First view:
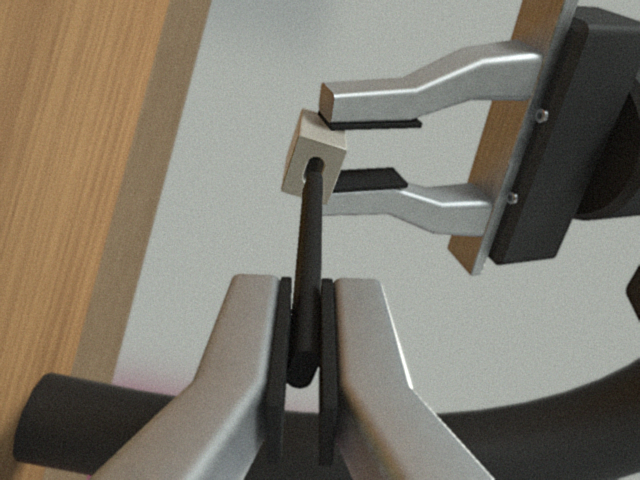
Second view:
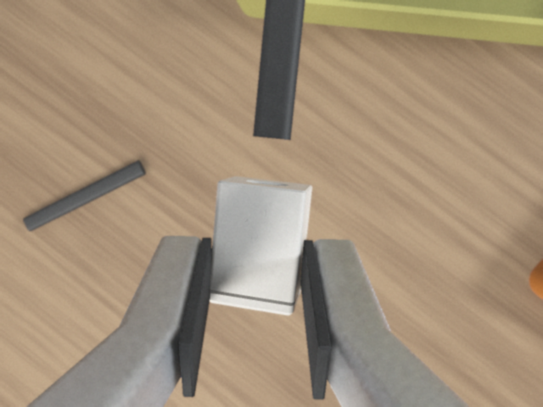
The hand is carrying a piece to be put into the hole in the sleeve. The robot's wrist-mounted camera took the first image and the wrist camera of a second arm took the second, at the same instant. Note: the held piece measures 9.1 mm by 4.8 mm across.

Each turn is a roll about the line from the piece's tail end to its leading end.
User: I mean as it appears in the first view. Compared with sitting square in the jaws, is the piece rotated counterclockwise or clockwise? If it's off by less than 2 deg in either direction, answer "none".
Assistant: clockwise
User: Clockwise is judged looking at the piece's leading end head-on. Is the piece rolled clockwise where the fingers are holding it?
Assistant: no
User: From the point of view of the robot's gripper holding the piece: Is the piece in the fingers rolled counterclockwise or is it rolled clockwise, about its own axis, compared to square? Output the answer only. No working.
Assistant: clockwise
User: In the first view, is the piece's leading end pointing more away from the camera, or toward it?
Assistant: away
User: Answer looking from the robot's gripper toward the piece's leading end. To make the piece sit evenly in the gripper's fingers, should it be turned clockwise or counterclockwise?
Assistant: counterclockwise
